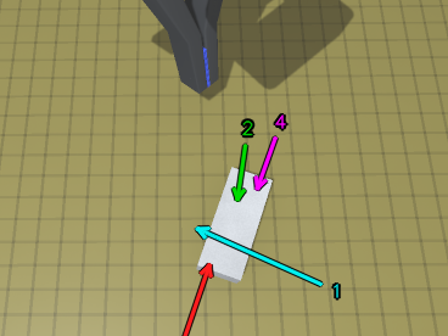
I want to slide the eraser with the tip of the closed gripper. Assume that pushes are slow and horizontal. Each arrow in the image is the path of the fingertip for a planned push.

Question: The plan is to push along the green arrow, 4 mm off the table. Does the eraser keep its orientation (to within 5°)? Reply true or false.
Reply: true
